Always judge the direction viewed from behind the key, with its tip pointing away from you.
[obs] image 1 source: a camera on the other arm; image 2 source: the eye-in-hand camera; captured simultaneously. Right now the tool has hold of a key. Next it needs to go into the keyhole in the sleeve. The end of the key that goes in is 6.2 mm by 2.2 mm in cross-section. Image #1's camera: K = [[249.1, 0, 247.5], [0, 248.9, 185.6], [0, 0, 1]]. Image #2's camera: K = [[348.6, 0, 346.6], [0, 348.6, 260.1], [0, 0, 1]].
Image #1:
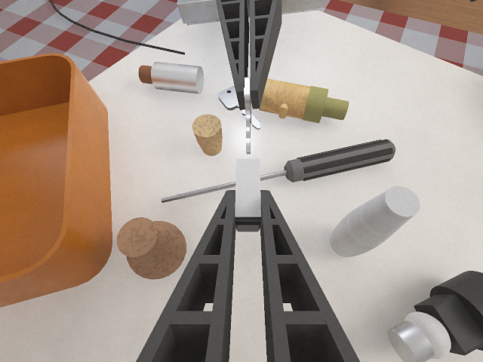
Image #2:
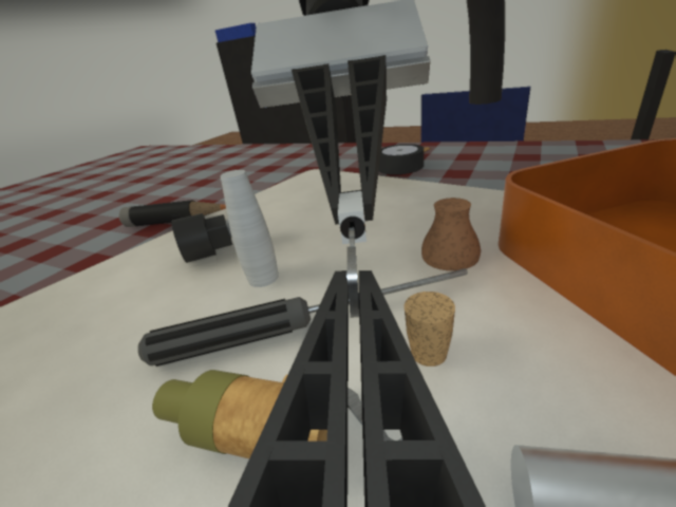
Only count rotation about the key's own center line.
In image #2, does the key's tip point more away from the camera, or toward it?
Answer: Away
